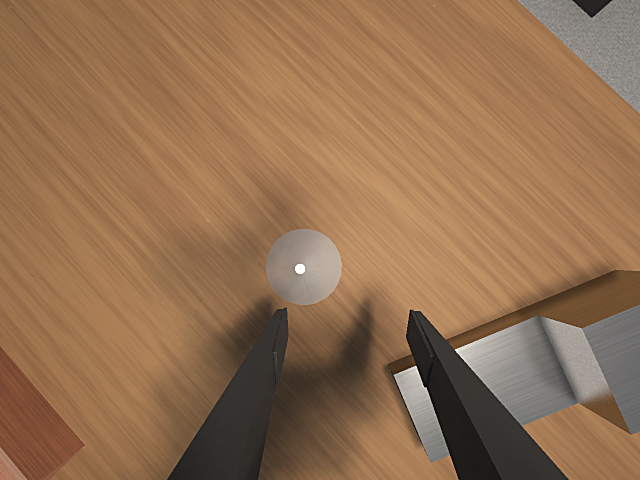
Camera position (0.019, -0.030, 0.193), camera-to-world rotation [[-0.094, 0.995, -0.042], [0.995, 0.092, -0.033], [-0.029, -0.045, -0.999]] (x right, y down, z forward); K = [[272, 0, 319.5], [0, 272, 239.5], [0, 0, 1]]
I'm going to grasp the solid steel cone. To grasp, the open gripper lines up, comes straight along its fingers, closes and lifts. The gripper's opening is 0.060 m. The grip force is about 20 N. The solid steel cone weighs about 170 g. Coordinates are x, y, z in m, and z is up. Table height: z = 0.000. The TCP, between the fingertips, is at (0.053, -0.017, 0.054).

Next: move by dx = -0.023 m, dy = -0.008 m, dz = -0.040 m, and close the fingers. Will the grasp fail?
Yes.

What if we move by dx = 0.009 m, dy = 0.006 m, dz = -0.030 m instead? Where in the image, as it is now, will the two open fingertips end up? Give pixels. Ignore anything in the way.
(304, 324) and (402, 325)

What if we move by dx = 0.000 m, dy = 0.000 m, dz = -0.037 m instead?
(296, 306) and (390, 308)

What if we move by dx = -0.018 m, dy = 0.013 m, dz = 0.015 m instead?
(315, 292) and (449, 294)

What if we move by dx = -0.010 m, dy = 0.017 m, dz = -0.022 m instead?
(324, 297) and (428, 298)

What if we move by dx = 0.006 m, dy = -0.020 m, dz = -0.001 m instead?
(247, 329) and (366, 331)

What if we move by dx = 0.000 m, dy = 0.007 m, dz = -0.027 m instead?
(306, 311) and (406, 312)

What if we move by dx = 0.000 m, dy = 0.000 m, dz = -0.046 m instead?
(297, 304) and (387, 305)
